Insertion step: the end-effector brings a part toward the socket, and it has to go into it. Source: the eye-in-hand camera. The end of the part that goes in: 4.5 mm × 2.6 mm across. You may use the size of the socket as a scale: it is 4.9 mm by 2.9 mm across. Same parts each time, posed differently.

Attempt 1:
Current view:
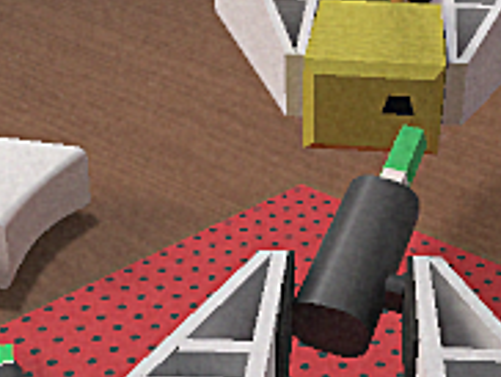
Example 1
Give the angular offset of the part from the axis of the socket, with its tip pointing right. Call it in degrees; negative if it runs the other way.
15
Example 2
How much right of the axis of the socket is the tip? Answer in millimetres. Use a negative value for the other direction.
2.2
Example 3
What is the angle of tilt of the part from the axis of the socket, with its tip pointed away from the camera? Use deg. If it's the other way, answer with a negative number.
-14
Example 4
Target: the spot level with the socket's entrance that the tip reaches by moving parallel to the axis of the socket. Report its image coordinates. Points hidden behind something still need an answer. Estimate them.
(413, 107)

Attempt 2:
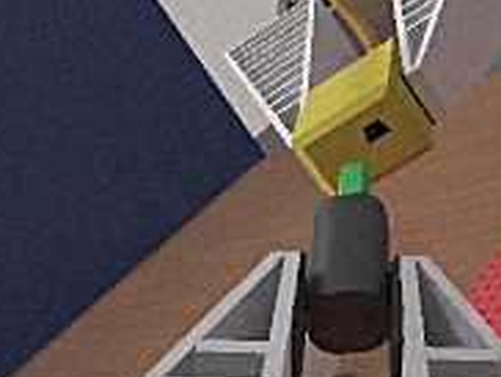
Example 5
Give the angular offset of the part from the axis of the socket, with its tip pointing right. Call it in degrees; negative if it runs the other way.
-4
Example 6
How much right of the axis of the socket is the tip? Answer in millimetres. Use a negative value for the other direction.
-2.4
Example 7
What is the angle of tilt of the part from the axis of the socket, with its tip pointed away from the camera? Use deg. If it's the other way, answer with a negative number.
-5
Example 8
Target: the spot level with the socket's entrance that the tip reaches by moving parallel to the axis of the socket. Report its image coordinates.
(363, 114)

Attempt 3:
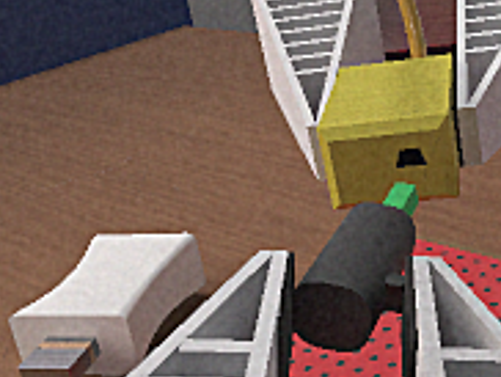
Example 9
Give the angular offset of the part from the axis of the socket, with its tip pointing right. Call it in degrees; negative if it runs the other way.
10
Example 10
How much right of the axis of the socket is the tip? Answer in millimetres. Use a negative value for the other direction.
0.0
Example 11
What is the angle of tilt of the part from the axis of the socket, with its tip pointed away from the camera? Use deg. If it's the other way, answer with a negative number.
2
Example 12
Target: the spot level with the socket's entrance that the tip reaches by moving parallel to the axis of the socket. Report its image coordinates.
(410, 157)

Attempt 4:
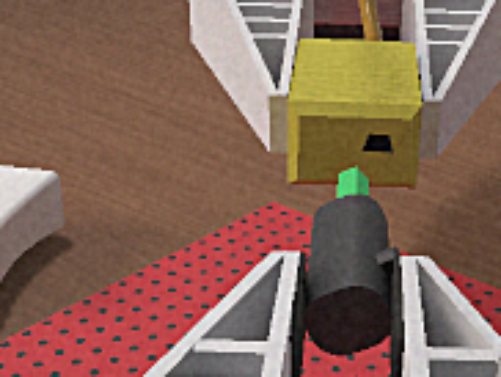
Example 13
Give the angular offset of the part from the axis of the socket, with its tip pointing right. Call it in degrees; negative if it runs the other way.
-1
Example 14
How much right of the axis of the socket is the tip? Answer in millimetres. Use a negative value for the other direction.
-4.1
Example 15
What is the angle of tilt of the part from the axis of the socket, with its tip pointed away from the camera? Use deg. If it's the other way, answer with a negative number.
1
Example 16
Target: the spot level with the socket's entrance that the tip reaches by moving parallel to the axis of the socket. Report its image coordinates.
(352, 143)

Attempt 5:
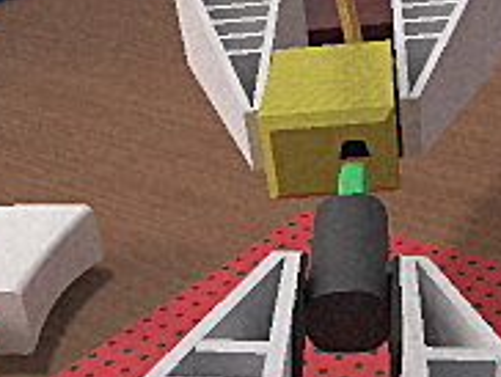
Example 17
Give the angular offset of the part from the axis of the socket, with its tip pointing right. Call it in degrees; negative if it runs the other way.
0
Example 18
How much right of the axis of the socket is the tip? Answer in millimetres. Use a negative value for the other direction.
0.0
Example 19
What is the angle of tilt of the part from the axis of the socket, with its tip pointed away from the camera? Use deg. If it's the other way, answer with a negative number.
0
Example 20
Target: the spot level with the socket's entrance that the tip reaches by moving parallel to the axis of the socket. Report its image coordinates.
(354, 148)

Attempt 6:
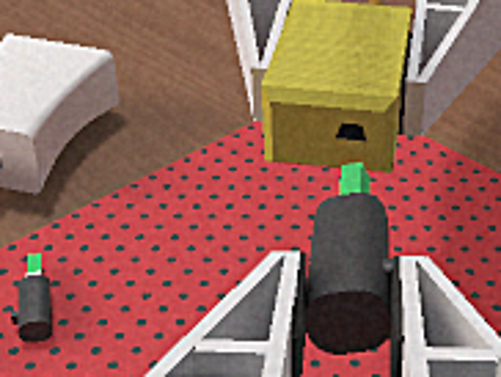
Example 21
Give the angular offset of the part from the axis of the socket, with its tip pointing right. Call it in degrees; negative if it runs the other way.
-4
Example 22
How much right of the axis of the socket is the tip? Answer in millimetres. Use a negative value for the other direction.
1.6
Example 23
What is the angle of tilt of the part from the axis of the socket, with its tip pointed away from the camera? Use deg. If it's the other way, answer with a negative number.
11
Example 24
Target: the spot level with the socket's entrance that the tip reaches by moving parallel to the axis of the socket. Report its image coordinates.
(361, 130)

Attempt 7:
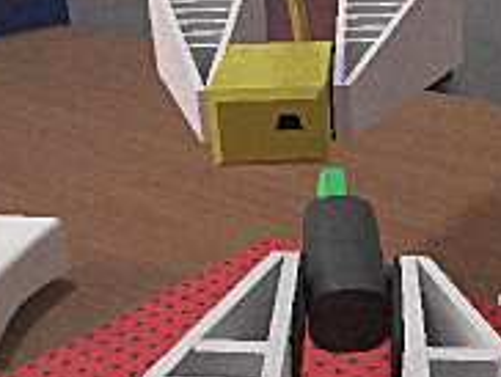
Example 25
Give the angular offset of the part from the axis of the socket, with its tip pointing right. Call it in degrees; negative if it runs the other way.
-6
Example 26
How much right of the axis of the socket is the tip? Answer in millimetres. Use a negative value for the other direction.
8.4
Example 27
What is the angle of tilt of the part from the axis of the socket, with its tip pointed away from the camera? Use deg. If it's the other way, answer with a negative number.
-2
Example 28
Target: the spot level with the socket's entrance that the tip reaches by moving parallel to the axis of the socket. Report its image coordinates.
(339, 107)

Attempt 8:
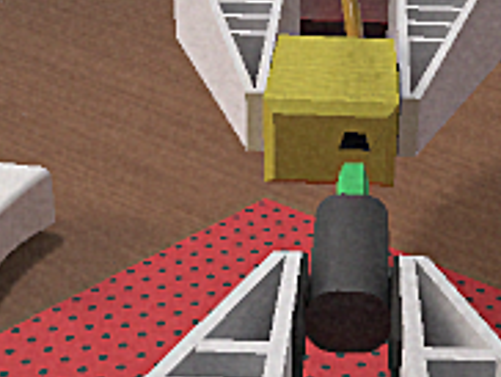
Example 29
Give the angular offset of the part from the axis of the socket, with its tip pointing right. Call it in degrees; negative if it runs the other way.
0
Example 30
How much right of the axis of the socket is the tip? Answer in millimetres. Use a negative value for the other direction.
0.0
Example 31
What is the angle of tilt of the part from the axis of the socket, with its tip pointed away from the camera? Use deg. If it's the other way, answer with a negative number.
0
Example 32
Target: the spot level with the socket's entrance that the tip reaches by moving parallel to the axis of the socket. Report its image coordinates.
(354, 141)
